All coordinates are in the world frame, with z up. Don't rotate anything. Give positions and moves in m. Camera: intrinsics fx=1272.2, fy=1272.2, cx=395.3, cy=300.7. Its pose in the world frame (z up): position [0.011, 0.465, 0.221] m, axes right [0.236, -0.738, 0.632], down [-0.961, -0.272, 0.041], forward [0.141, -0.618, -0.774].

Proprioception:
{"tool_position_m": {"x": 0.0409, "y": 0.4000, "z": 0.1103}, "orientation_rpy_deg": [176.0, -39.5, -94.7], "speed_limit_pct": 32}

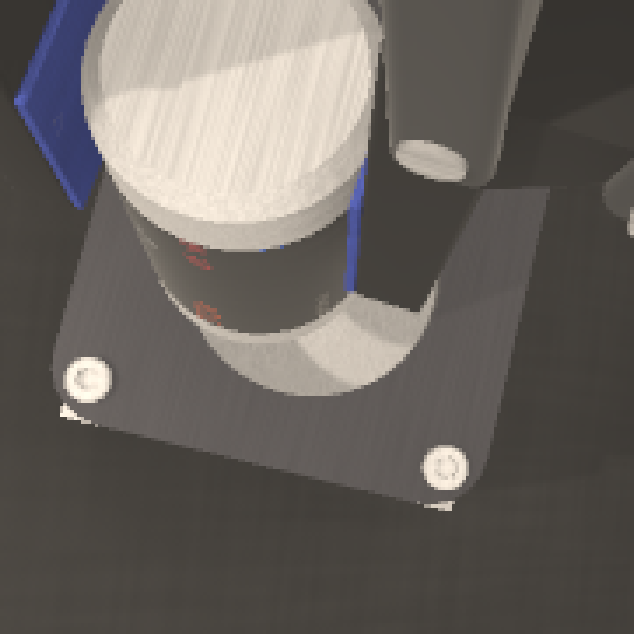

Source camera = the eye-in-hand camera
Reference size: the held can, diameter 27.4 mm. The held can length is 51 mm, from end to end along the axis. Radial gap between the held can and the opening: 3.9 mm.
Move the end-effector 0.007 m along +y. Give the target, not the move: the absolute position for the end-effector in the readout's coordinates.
{"x": 0.0409, "y": 0.4070, "z": 0.1103}
